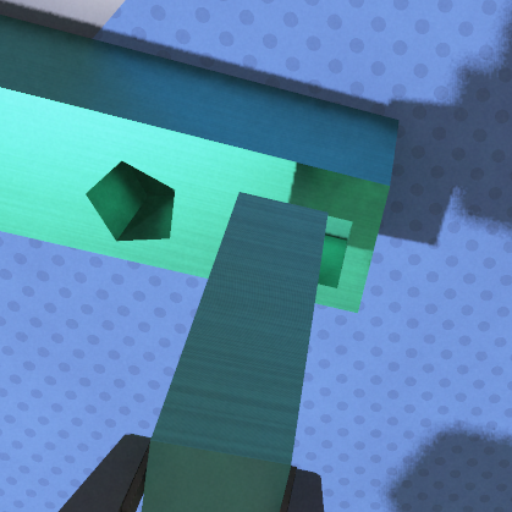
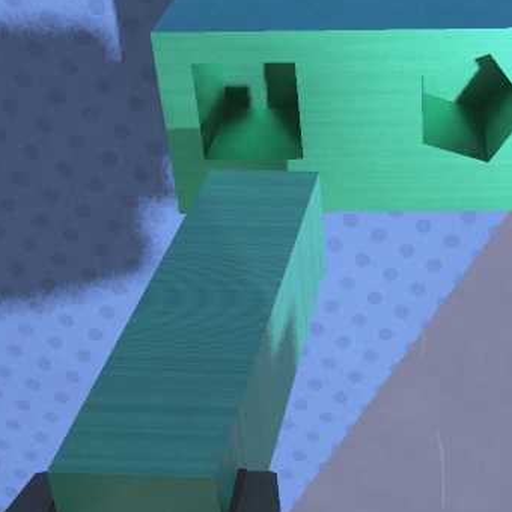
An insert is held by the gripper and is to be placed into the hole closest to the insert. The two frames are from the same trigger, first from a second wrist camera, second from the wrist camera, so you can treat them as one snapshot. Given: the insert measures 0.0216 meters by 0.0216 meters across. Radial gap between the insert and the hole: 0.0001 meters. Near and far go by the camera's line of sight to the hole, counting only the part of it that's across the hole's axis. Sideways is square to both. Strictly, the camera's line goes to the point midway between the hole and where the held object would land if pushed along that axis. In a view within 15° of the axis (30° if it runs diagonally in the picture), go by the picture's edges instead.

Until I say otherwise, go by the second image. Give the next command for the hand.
Tilt the insert's back end 2.7° to the right, pivoting on its tip. Move the insert 11 mm to the left and 9 mm nearer to the camera. Then push it straight in.
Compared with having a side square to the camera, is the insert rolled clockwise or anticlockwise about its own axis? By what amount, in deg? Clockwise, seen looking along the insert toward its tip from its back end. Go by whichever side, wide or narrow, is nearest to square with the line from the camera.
Anticlockwise, 23.8°
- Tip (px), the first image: (276,240)
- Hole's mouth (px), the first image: (306,246)
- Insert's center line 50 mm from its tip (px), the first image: (248,355)
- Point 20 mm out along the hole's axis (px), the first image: (296,281)
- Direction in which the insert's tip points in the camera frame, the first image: [-0.05, -0.56, 0.83]
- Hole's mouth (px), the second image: (248,112)
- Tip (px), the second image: (269,219)
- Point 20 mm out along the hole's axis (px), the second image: (234,150)
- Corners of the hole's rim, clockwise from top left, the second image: (190,63), (295,62), (303,159), (204,160)
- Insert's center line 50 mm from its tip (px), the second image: (214,358)
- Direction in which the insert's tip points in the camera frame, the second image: [0.05, -0.55, 0.83]
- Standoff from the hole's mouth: 25 mm
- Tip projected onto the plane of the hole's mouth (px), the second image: (284,168)
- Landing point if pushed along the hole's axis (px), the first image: (291,199)
